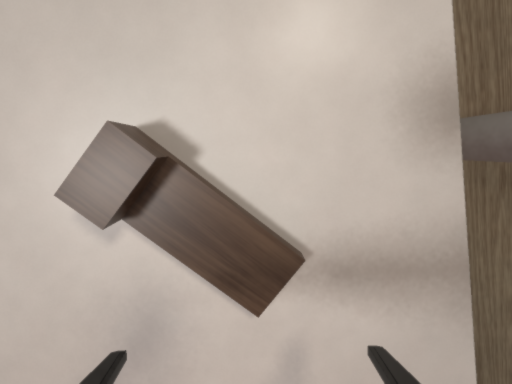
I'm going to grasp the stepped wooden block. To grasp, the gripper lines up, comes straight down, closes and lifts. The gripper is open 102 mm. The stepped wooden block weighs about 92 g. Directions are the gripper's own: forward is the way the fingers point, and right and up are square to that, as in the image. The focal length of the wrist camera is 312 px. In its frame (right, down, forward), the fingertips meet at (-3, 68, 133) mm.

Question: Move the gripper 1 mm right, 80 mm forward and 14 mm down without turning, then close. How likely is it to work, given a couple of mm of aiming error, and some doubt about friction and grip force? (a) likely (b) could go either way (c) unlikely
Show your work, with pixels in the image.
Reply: Open fingertips: (175, 297) and (324, 294)
Their height above the table: 7 mm
Way in: clear.
The fingers overlap it by 9 mm from their tips.
They meet a corner or a slope.
That's too steep for friction to hold.
Answer: c

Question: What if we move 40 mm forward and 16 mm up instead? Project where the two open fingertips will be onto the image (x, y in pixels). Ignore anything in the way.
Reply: (152, 279) and (340, 277)

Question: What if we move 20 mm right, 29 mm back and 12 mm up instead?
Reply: (153, 378) and (461, 371)

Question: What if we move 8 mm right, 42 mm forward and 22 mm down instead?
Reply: (172, 341) and (351, 337)

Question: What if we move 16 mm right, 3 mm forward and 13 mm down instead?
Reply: (167, 378) and (398, 372)

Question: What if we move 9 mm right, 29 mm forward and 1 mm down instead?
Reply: (165, 319) and (362, 315)

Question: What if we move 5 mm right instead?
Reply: (139, 354) and (378, 349)

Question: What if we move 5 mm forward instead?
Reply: (131, 347) and (362, 342)
